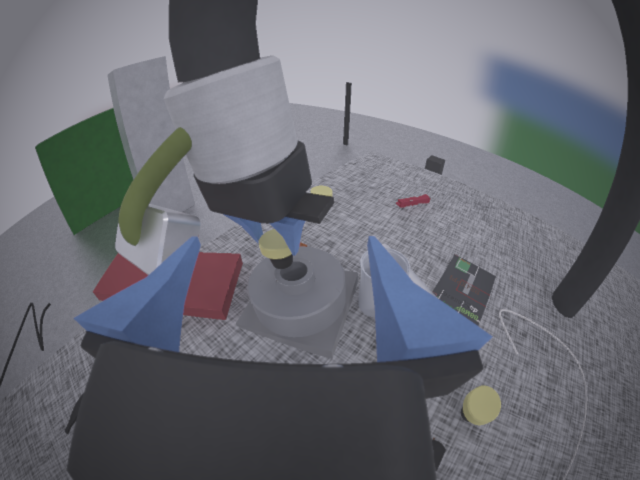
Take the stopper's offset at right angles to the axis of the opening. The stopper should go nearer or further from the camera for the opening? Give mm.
Nearer, 12.4 mm.
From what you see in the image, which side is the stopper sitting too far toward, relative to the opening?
The left
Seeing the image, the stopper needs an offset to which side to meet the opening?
The right
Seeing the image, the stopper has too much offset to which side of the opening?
The left
